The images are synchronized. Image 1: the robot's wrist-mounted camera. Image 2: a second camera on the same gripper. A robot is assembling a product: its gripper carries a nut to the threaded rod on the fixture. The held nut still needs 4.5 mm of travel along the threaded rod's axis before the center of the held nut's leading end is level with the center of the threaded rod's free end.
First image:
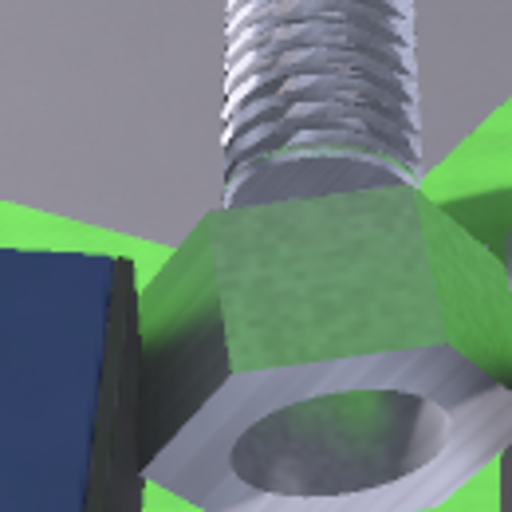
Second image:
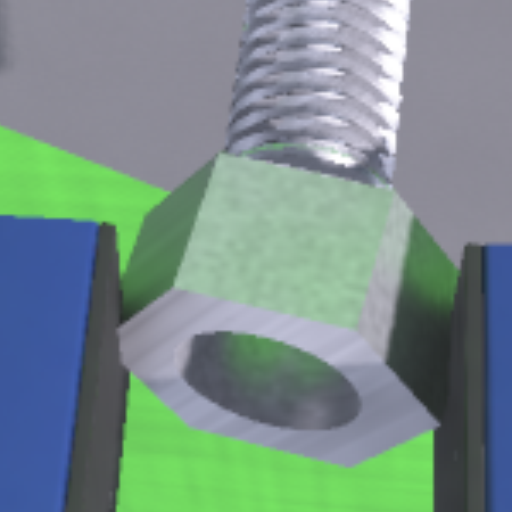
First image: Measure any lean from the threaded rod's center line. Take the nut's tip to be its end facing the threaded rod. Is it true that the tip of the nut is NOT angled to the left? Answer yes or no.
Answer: no
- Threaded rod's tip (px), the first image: [322, 209]
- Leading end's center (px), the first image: [311, 287]
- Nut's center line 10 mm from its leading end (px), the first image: [340, 442]
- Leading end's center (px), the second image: [307, 247]
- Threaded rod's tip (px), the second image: [303, 199]
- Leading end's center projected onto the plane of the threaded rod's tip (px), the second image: [314, 190]
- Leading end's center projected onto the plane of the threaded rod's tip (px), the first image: [310, 221]
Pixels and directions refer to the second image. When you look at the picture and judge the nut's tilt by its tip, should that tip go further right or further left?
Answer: The tip should go further left.
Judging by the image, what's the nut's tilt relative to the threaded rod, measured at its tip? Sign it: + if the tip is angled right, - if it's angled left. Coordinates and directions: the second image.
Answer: 8°
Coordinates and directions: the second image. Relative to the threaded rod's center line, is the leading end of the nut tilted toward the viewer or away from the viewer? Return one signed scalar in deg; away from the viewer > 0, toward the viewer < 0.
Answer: -1
